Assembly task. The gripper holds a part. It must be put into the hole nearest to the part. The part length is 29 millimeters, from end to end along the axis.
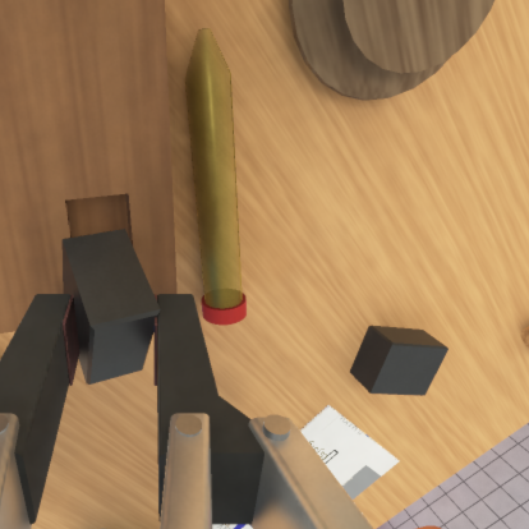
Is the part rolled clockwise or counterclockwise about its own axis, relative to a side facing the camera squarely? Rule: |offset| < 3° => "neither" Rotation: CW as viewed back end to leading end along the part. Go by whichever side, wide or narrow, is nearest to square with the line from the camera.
Clockwise
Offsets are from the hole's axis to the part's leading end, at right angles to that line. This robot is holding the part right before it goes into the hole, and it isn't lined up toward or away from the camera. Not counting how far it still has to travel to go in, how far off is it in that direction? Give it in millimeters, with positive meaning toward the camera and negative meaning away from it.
-1.7 mm
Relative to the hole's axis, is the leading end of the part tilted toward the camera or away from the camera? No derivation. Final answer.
Toward
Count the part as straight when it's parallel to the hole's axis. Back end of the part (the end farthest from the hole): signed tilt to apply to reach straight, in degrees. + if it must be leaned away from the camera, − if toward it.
-30.4°
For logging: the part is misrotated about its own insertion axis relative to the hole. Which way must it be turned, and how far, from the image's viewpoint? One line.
counterclockwise 4.1 degrees
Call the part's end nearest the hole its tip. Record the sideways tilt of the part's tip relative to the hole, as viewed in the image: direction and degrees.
Left, 8.0°
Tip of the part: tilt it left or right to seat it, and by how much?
Right by 8.0°
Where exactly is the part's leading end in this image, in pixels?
(91, 268)
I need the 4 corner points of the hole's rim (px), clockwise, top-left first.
(65, 200), (128, 193), (136, 292), (79, 299)
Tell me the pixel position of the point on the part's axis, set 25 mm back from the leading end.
(116, 338)
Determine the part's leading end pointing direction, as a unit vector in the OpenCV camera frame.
[-0.35, -0.77, 0.53]
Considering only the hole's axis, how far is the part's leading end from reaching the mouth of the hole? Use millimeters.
10.1 mm
